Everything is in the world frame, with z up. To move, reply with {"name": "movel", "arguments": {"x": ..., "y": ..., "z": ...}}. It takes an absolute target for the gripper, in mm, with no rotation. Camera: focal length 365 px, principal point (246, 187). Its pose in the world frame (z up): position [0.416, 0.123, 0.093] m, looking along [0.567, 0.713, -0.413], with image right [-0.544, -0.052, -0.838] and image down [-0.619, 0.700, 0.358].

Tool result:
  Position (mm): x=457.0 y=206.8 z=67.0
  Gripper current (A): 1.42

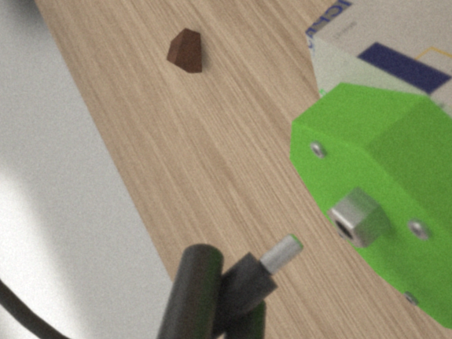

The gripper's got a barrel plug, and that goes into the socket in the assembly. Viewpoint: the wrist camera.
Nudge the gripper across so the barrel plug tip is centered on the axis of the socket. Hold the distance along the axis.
{"name": "movel", "arguments": {"x": 450.2, "y": 203.6, "z": 68.3}}
